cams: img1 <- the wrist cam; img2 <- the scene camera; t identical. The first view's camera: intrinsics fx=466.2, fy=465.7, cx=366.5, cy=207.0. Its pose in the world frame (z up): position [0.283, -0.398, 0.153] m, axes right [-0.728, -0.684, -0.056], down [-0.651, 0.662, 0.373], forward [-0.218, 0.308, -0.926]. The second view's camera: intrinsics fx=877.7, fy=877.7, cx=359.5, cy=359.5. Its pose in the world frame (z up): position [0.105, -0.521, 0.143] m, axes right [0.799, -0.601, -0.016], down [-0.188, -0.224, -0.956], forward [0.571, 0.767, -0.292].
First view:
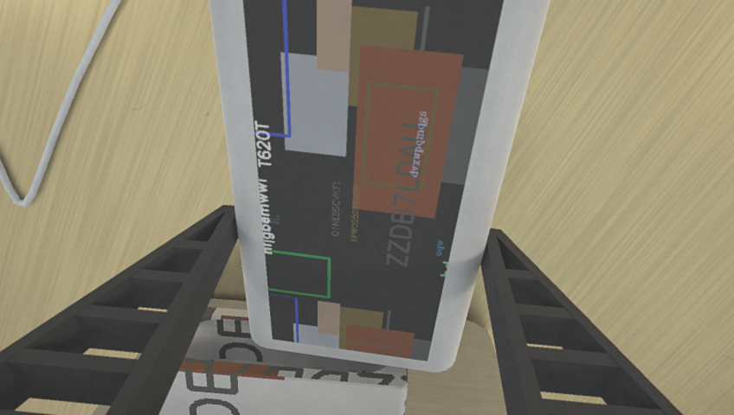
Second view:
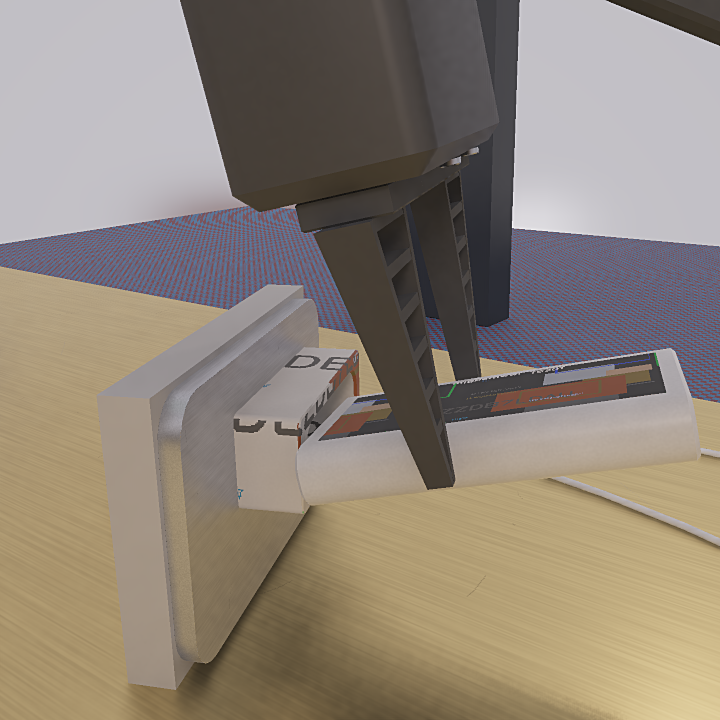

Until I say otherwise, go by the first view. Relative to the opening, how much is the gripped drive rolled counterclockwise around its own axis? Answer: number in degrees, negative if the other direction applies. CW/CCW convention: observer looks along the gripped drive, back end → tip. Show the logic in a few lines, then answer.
Across its tip, its midline runs from (257, 324) to (451, 352)
Matched to the opening, that would run from (255, 329) to (451, 347)
So it's rolled about 3° clockwise
Answer: -3
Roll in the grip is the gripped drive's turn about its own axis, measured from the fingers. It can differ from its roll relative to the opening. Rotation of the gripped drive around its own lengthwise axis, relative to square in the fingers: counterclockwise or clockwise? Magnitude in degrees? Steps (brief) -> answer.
Across its tip, its midline runs from (257, 324) to (451, 352)
Square in the fingers, that would run from (255, 329) to (451, 347)
So it's rolled about 3° clockwise
Answer: Clockwise, 3°
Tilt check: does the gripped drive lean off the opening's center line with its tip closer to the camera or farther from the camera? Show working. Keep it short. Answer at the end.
If it were straight, the gripped drive would be seen about 52° from end-on
It's seen about 39° from end-on
Its back end leans 52 - 39 = 13° closer to the camera, so its tip points farther from the camera
Answer: Farther
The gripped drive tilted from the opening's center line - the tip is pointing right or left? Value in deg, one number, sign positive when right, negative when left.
1
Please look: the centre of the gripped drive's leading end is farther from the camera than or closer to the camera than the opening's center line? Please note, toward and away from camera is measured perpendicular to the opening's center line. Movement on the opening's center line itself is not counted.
Closer
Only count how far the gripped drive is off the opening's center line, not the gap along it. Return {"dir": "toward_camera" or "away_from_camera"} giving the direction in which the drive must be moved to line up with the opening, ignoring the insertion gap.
{"dir": "away_from_camera"}
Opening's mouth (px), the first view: (285, 341)
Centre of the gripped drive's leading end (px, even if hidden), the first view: (352, 338)
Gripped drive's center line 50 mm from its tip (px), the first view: (362, 185)
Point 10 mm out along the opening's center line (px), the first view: (285, 312)
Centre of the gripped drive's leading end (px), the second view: (328, 447)
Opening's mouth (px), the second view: (334, 423)
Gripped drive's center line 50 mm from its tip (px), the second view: (505, 423)
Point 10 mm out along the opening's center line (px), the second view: (366, 426)
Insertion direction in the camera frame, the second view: [-0.97, -0.05, 0.22]
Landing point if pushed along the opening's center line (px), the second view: (317, 446)
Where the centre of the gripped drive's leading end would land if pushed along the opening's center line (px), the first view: (352, 348)
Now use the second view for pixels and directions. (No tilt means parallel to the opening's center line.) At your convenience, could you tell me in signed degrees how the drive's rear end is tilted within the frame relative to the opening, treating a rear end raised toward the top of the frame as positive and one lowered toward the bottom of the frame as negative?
+11°
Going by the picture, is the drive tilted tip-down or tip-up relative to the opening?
tip-down
